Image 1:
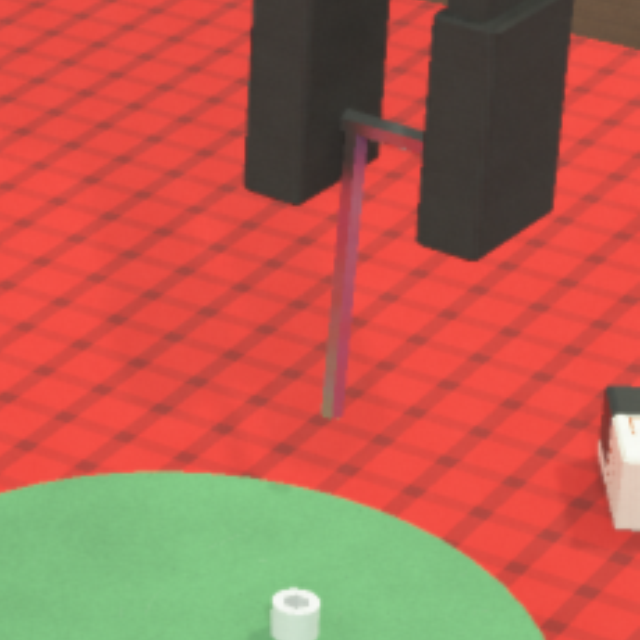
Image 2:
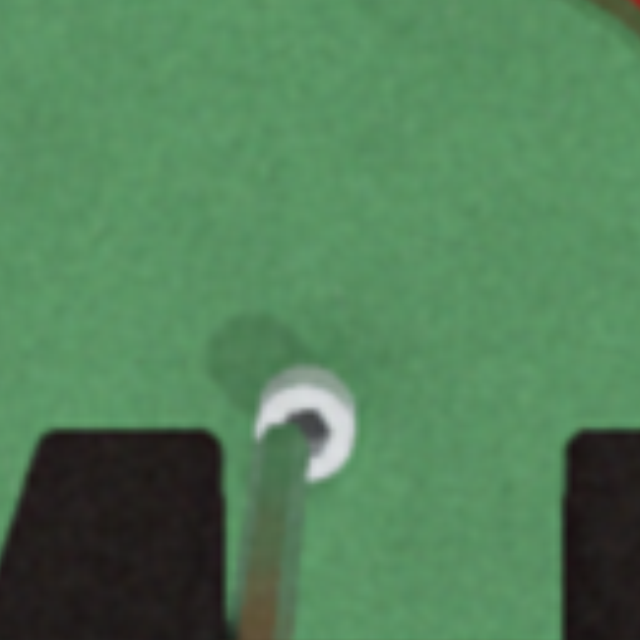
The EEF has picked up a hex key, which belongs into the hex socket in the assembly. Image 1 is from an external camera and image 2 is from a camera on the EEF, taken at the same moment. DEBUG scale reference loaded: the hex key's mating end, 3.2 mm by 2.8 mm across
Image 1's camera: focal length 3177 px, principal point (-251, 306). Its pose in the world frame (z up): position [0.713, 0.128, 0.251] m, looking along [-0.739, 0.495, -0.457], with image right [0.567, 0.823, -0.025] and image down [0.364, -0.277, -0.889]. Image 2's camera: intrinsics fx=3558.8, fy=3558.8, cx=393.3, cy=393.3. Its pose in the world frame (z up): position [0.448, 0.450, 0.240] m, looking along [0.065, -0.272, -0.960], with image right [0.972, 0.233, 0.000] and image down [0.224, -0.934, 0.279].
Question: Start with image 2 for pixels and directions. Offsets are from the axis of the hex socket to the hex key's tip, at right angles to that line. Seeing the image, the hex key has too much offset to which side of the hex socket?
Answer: The left

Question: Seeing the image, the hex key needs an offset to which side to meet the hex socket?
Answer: The right
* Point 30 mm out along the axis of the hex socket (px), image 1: (309, 402)

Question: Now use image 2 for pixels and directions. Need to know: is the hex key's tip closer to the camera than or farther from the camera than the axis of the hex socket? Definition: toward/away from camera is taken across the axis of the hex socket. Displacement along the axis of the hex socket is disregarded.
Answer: Closer

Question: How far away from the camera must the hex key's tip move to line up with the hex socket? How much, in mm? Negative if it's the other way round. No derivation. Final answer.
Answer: +6.7

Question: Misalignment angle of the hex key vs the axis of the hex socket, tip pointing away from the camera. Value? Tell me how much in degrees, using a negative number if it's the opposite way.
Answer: +2
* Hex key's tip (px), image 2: (282, 446)
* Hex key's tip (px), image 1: (332, 414)
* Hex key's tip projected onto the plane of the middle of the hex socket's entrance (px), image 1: (321, 578)
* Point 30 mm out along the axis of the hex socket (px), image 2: (291, 589)
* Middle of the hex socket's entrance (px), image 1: (296, 601)
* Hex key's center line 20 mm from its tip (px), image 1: (344, 275)
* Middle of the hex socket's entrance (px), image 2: (304, 433)
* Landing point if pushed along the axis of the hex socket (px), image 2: (294, 330)
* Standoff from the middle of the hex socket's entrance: 25.1 mm
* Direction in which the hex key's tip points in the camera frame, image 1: [0.00, 0.90, 0.43]
